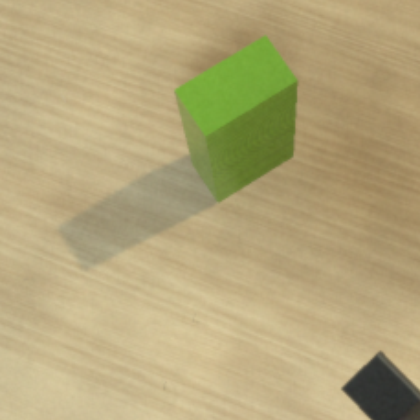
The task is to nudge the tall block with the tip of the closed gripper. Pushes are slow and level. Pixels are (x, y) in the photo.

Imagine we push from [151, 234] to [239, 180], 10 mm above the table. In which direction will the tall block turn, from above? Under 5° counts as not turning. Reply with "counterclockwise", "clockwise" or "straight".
counterclockwise
